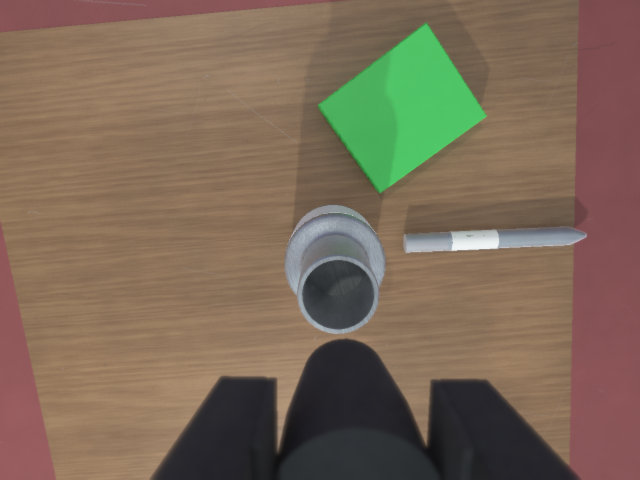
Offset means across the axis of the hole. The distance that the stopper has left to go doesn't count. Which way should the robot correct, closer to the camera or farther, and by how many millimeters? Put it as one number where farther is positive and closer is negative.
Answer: -4.2 mm
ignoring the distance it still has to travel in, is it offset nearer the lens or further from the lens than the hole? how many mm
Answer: further from the lens, 4.2 mm
